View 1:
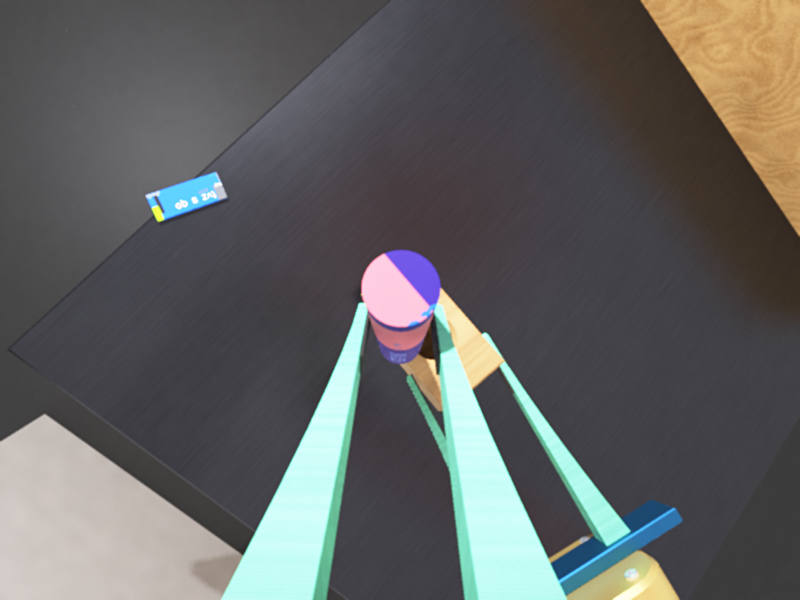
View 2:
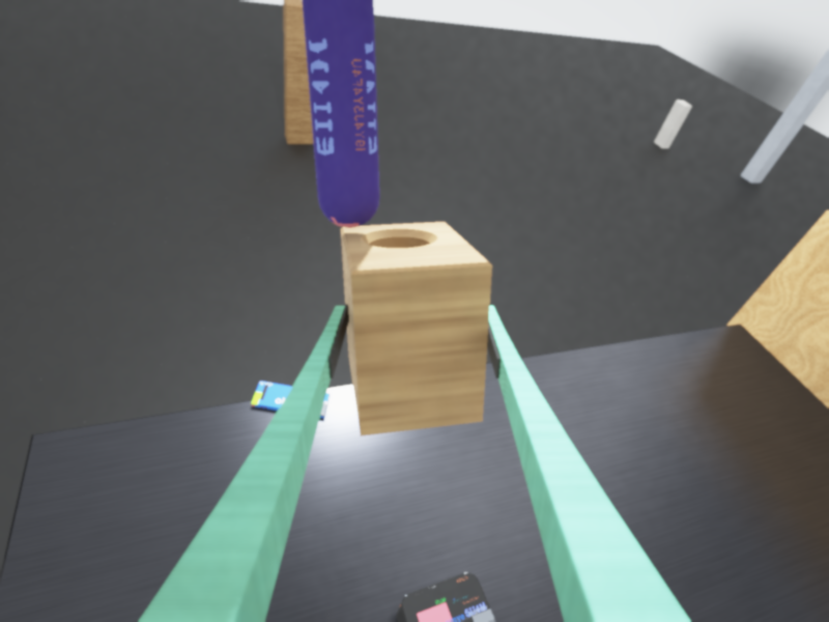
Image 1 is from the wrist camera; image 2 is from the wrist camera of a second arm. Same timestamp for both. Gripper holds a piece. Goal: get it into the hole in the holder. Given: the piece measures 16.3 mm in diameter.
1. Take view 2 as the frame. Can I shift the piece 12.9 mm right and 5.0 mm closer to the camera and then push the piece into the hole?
Yes. It's already straight, so go ahead.
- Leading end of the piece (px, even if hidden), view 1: (400, 345)
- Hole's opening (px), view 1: (432, 339)
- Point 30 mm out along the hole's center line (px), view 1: (438, 327)
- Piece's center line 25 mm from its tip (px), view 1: (400, 337)
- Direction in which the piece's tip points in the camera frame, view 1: [0.00, 0.22, 0.98]
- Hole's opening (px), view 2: (399, 237)
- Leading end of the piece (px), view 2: (350, 226)
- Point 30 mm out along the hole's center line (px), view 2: (397, 116)
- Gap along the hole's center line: 2.2 mm
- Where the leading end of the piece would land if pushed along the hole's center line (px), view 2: (351, 234)
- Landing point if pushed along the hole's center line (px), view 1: (400, 346)

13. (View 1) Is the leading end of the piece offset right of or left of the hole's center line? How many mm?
13.5 mm left

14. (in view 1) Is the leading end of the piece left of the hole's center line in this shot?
Yes

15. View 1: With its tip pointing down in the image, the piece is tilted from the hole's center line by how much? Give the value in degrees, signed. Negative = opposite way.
0
